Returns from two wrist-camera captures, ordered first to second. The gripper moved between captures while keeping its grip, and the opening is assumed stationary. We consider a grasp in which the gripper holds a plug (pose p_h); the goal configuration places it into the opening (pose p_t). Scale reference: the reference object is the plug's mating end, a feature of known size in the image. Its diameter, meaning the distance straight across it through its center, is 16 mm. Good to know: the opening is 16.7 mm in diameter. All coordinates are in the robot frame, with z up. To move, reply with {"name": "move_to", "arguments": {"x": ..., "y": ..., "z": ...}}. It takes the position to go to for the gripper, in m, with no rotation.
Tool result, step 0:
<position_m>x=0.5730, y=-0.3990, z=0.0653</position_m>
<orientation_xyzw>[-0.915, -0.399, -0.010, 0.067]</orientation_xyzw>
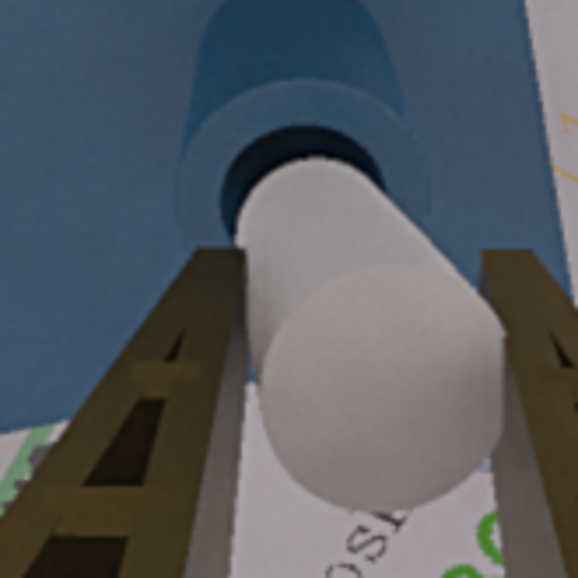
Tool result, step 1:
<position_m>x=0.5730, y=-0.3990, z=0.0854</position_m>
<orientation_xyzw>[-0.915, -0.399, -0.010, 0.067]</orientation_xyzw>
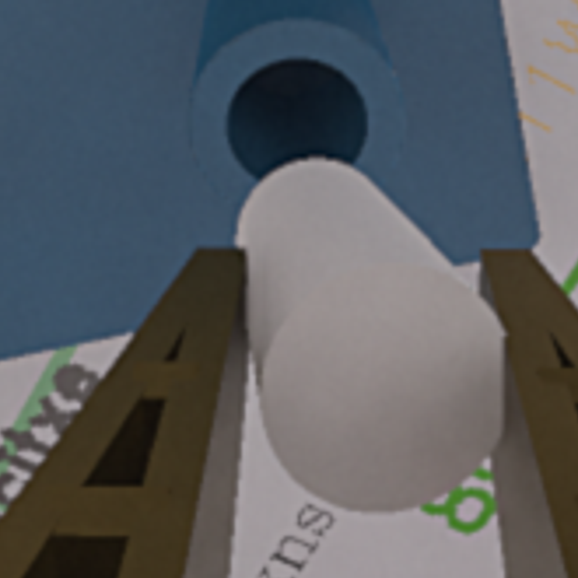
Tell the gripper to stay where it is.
{"name": "move_to", "arguments": {"x": 0.5730, "y": -0.3990, "z": 0.0854}}
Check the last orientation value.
[-0.915, -0.399, -0.010, 0.067]
